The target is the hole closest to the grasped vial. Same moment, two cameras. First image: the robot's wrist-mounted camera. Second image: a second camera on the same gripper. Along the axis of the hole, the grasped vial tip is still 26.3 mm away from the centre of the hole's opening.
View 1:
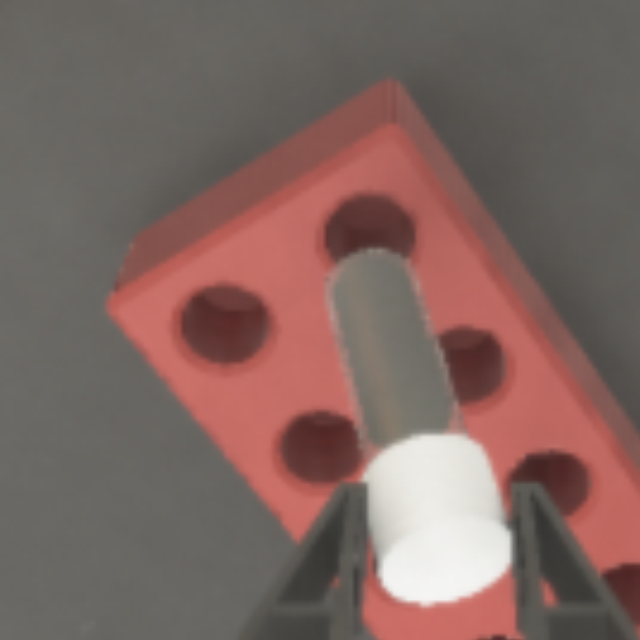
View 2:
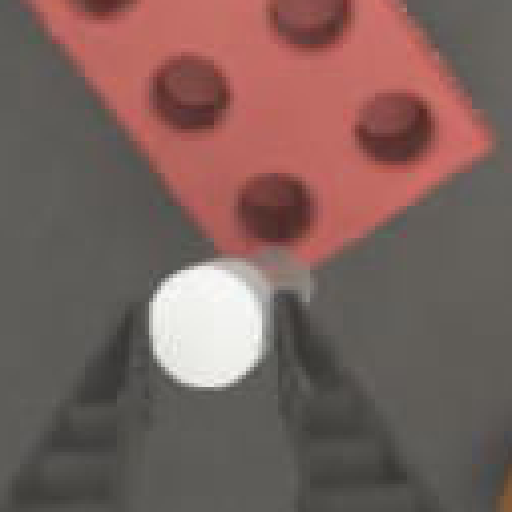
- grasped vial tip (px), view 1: (369, 280)
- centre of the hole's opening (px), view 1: (369, 240)
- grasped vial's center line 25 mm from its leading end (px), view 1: (403, 401)
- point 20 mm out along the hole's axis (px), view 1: (369, 290)
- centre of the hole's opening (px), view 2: (274, 211)
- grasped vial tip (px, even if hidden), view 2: (275, 285)
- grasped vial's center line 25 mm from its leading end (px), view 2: (246, 302)
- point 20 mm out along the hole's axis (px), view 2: (274, 248)
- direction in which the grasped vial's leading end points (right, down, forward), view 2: [0.25, 0.09, 0.96]
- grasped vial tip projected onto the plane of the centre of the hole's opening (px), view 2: (275, 232)
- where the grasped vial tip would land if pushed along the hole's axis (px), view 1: (369, 215)
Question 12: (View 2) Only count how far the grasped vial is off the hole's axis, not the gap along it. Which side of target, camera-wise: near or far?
Far.
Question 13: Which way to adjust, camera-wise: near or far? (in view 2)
Near.
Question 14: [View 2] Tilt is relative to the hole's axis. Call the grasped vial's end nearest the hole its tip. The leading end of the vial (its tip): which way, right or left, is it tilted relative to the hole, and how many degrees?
Right, 12°
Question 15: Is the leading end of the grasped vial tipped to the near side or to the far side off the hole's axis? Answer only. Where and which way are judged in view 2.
far side
